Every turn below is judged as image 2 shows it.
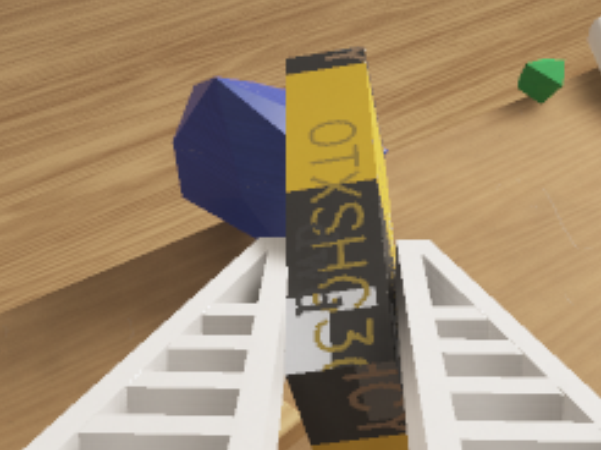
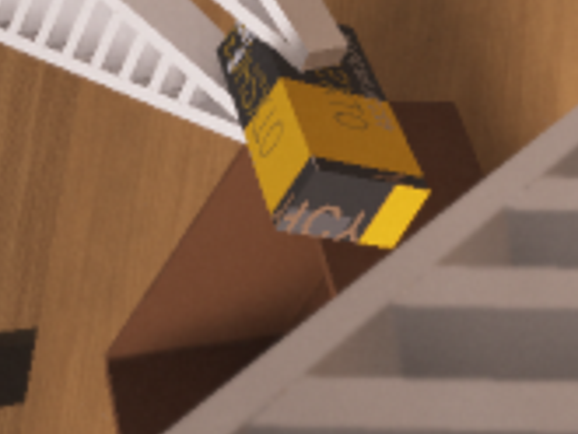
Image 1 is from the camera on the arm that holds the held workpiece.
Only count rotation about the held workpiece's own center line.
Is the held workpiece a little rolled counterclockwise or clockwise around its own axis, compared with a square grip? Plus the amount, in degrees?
10° clockwise
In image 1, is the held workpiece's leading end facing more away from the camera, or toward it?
away
